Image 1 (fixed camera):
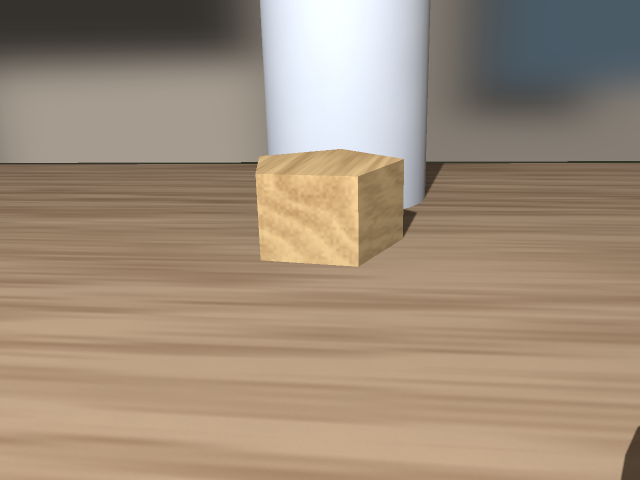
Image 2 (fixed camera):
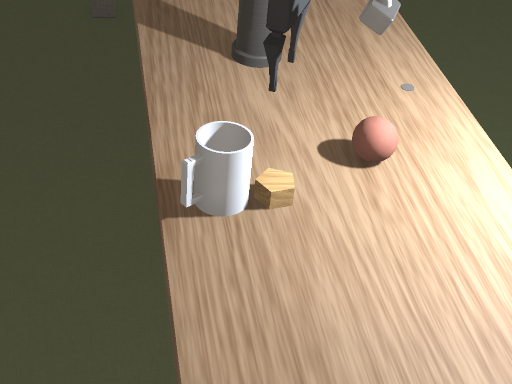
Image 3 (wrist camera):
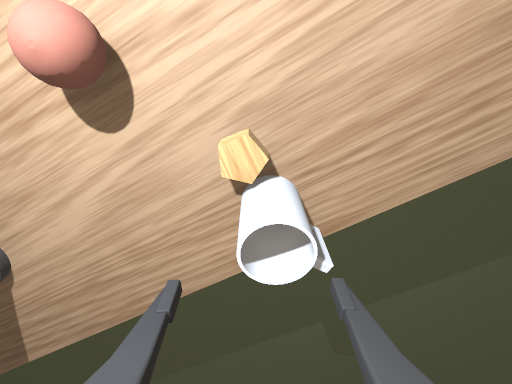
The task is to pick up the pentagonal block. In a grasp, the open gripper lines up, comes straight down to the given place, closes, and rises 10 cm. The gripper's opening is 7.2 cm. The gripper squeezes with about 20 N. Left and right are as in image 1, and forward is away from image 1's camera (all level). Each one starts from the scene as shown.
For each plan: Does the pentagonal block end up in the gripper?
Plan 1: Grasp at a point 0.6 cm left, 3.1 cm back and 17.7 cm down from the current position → No
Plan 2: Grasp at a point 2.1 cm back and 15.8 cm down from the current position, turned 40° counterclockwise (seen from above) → No
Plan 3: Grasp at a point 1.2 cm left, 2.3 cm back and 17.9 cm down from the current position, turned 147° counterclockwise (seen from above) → No
